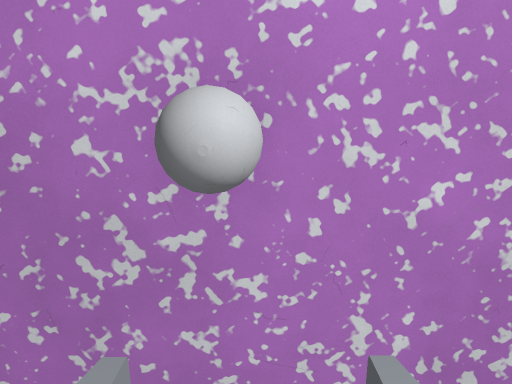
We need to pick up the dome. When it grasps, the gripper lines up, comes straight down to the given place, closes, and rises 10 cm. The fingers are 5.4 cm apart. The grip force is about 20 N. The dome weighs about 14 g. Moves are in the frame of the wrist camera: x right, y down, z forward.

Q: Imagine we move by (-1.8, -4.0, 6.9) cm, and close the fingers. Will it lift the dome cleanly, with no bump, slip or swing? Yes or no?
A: No

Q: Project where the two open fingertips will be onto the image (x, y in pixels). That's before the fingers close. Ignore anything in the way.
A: (138, 200) and (275, 199)

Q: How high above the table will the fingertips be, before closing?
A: 1.7 cm

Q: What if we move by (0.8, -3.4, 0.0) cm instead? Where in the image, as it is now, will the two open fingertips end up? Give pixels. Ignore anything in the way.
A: (166, 230) and (402, 228)

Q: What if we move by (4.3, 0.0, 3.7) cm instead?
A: (300, 328) and (471, 327)

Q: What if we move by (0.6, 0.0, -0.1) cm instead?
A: (156, 382) and (395, 381)

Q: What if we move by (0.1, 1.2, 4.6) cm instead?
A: (173, 355) and (332, 354)

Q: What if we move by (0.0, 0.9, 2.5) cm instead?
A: (156, 374) and (343, 373)
